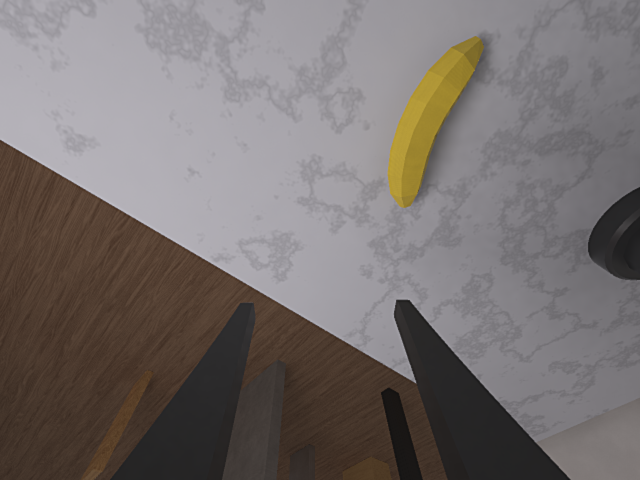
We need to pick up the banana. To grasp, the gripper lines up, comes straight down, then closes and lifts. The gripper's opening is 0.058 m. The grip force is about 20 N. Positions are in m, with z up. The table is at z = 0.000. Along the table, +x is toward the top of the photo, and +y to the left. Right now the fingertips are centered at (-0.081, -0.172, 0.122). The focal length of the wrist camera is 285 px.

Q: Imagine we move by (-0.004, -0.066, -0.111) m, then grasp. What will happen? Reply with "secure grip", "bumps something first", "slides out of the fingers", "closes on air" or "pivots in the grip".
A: slides out of the fingers

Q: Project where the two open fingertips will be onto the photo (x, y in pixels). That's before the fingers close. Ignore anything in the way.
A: (367, 206) and (443, 205)

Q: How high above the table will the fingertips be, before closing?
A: 0.012 m
